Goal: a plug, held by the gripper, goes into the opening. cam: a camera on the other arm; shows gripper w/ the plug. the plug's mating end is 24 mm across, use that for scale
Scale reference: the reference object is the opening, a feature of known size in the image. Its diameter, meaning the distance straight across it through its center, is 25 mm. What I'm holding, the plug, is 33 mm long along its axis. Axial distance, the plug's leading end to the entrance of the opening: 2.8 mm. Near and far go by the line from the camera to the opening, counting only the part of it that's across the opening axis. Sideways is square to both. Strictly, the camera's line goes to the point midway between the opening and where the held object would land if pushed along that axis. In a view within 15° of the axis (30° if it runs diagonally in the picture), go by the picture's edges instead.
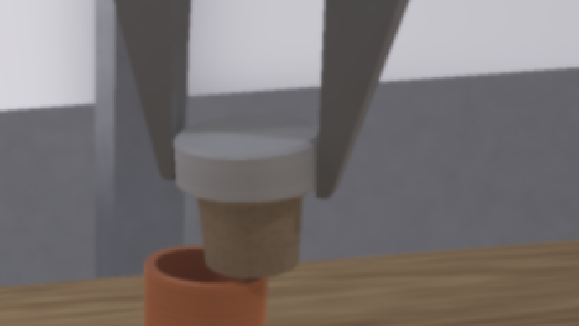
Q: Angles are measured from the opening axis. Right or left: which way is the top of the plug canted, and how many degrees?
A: Left, 4 degrees
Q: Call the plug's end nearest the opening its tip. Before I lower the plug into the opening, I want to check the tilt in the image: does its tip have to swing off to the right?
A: No
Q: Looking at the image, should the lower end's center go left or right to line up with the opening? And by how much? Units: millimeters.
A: 11 mm left
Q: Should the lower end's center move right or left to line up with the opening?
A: left
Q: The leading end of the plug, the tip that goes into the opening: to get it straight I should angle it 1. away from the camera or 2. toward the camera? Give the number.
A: 2
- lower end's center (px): (251, 259)
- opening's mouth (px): (205, 265)
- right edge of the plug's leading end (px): (298, 259)
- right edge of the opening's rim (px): (257, 268)
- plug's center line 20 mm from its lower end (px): (248, 184)
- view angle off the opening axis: 69°
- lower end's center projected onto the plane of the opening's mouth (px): (250, 270)
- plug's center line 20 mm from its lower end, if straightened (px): (255, 183)
